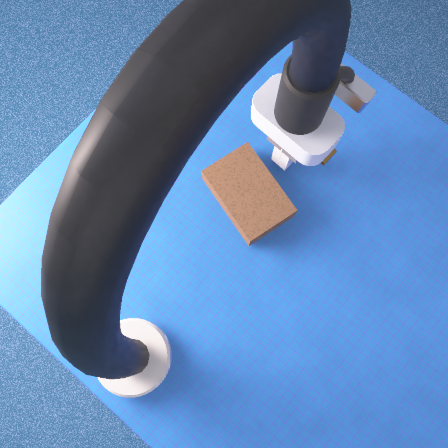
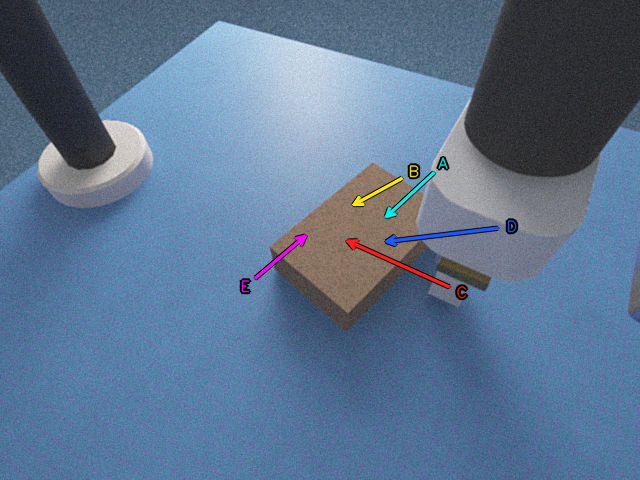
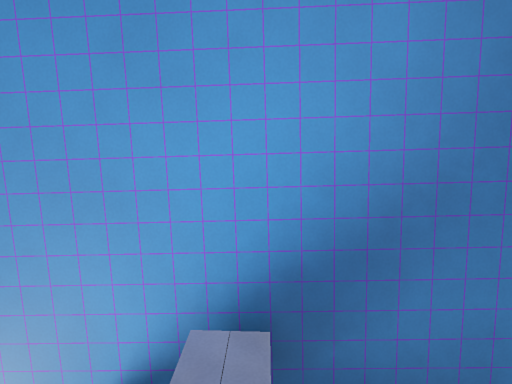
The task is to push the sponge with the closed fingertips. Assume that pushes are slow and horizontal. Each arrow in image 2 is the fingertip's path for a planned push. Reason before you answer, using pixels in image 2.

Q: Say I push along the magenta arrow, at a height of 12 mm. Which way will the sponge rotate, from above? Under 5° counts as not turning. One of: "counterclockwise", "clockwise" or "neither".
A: Center of mass: (360, 240)
Path: (255, 277) to (304, 236)
Looking along the push, its line passes 34 mm left of the center of mass.
Pushing on the left turns it clockwise.
Answer: clockwise
